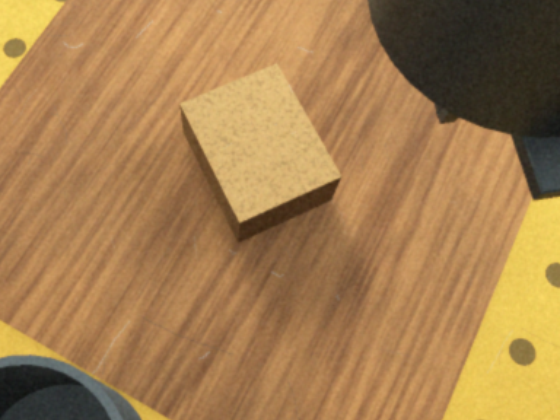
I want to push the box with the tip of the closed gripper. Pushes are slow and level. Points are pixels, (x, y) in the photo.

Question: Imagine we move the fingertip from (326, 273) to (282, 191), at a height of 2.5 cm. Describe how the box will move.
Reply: It slides along with almost no turn.

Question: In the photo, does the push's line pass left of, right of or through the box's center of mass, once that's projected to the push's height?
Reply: Through it

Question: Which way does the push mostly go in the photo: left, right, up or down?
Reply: up
